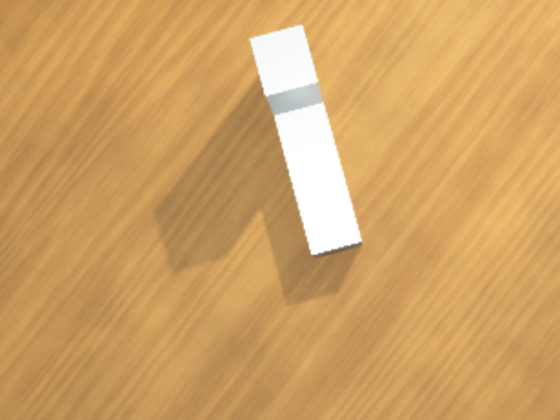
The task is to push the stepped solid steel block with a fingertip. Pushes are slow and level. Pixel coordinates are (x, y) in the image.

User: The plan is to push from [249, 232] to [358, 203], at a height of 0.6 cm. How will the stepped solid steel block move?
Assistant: It slides, and turns counterclockwise by about 30° (seen from above).
